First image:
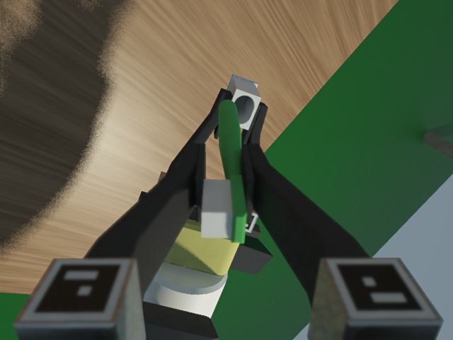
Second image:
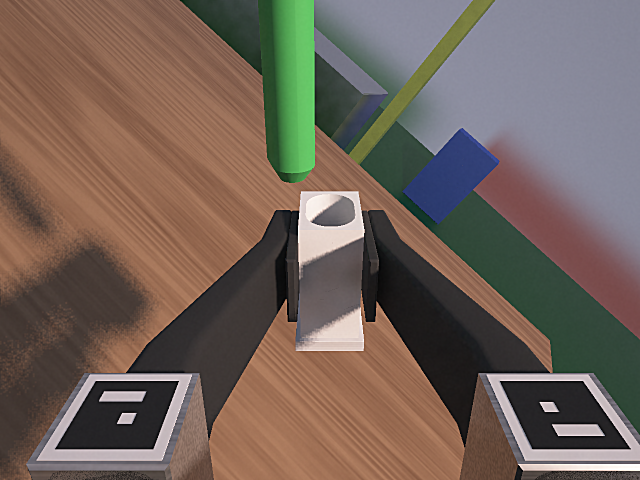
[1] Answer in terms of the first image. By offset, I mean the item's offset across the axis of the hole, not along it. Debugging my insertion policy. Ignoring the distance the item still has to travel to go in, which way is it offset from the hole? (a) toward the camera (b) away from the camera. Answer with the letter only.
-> a
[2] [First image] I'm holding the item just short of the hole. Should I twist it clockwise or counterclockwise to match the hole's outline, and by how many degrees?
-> Clockwise, 17 degrees.
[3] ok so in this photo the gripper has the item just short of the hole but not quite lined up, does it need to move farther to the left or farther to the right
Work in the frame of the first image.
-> farther to the right
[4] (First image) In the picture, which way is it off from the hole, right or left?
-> left
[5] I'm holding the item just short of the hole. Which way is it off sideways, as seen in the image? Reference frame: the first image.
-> Left.
